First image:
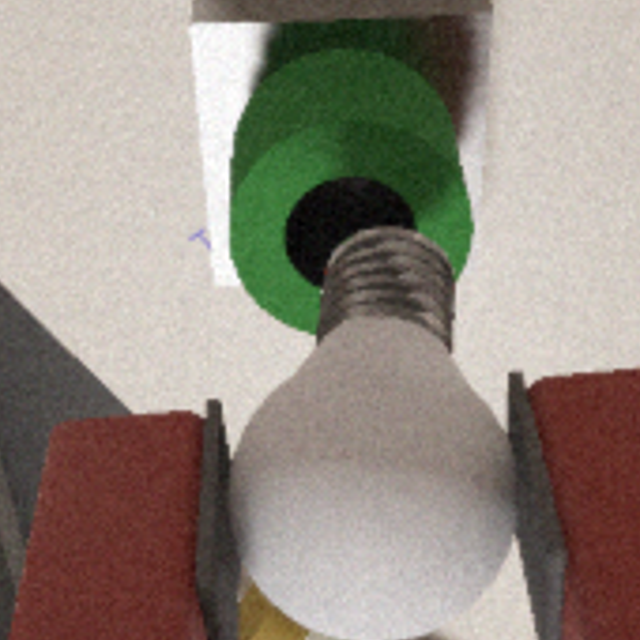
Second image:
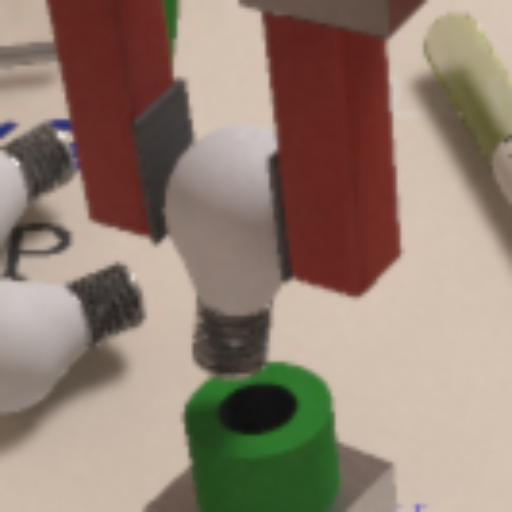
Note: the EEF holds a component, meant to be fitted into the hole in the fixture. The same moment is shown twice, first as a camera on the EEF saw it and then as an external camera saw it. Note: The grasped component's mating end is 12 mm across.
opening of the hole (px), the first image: (350, 237)
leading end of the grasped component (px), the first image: (389, 276)
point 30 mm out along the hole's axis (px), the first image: (367, 434)
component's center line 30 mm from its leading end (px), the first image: (369, 539)
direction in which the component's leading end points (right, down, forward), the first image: [0.09, -0.78, 0.62]
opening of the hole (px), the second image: (257, 408)
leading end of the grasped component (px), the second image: (229, 359)
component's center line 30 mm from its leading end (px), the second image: (243, 181)
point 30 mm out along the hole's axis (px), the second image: (236, 244)
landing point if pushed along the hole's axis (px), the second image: (236, 407)
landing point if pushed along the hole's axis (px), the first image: (383, 223)
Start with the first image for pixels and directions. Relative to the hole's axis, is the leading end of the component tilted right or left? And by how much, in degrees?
right, 7°
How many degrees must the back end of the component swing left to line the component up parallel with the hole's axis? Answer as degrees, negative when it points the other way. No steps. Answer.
-7
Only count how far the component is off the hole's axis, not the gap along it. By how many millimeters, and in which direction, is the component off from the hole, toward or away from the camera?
1.1 mm toward the camera
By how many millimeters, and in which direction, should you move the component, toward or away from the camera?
1.1 mm away from the camera
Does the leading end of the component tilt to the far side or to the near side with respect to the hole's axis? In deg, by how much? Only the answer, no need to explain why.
near side, 8°
